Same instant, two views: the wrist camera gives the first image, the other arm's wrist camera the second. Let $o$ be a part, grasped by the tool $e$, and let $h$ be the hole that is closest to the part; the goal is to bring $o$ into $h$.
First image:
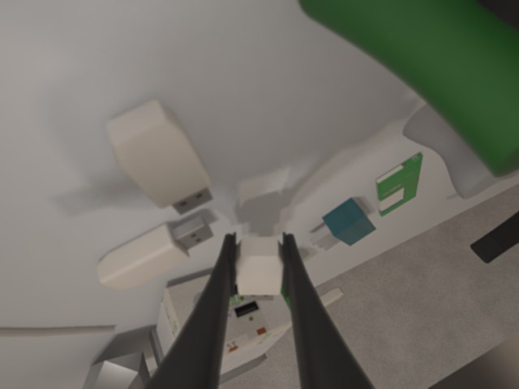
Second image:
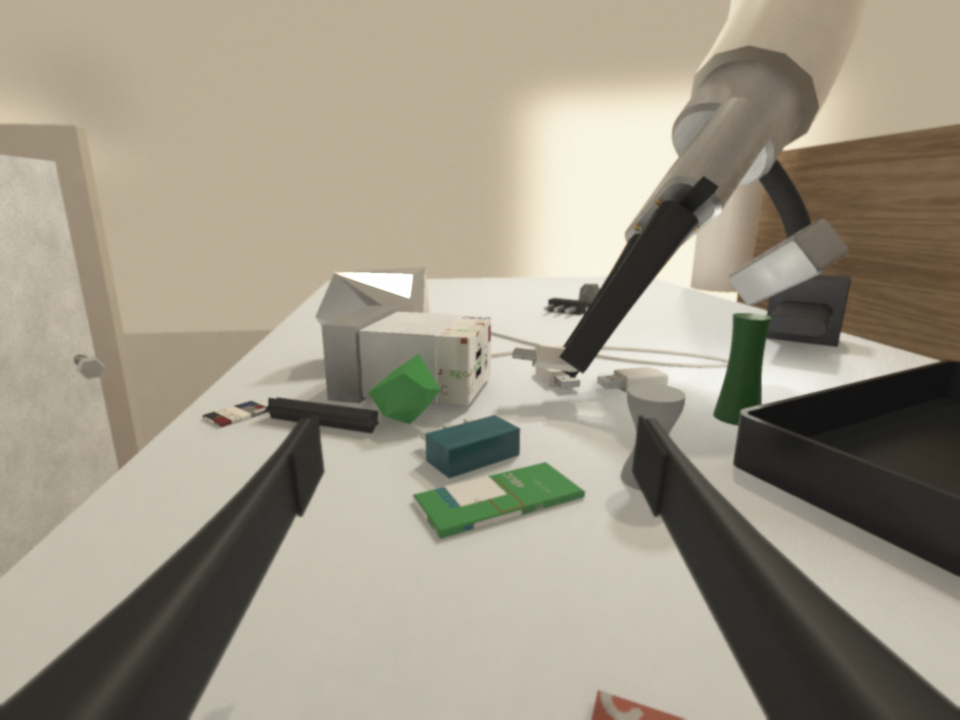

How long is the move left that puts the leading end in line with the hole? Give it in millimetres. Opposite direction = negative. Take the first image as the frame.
0.7

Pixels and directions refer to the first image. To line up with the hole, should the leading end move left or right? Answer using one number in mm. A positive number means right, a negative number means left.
-0.7

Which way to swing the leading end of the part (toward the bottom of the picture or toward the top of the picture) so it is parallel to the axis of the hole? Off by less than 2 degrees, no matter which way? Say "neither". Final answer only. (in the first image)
neither

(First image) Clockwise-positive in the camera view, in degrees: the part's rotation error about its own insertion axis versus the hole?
27°

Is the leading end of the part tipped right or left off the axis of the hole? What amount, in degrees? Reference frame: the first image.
16 degrees right

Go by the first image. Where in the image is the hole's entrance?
[246, 308]

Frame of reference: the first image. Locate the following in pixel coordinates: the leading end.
[259, 296]

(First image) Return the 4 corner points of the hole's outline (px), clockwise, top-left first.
[233, 308], [255, 300], [259, 309], [237, 318]

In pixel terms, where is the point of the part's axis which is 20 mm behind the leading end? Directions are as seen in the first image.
[259, 274]

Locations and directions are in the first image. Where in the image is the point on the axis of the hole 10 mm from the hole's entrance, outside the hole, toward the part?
[251, 301]

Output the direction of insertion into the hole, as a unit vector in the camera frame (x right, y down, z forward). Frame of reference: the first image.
[-0.28, 0.62, 0.73]

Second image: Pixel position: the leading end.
[513, 352]

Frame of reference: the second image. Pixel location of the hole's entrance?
[478, 353]

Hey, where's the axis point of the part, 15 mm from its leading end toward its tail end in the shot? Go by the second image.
[540, 356]

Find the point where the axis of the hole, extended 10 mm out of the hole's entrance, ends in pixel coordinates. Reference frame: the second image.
[496, 354]

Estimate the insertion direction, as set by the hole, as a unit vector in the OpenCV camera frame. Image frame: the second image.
[-0.97, -0.07, 0.23]

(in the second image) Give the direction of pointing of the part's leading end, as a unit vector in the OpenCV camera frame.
[-0.99, -0.13, -0.05]

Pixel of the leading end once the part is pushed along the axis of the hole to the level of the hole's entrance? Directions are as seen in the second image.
[478, 350]

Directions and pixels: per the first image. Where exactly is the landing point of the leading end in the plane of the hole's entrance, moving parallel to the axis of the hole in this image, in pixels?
[247, 312]
